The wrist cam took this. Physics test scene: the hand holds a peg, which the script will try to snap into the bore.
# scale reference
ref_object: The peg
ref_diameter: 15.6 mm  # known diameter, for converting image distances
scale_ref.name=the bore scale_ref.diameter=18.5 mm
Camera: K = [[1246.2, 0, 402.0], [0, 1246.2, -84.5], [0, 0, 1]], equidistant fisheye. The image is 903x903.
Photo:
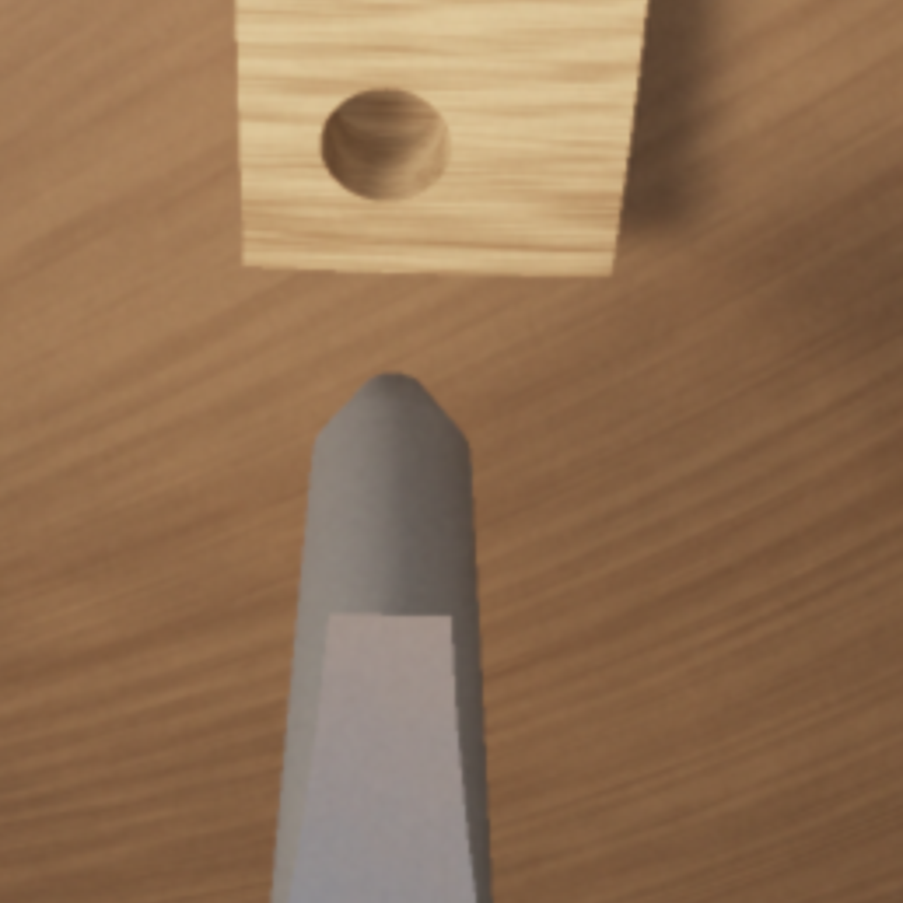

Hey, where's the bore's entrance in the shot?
[385, 146]

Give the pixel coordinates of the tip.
[393, 397]

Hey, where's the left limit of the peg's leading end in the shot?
[359, 396]

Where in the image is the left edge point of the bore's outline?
[319, 144]

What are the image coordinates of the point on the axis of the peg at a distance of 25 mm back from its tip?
[389, 577]

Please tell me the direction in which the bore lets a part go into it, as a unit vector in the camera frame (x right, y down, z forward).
[0.01, -0.34, 0.94]

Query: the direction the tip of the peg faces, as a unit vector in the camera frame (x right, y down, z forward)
[0.01, -0.33, 0.94]

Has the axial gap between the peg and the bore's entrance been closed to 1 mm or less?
No

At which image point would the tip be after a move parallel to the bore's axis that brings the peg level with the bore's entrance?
[399, 147]

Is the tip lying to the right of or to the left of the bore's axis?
Right

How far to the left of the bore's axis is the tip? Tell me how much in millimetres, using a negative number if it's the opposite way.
-1.9

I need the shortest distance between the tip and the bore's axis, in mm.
1.9 mm
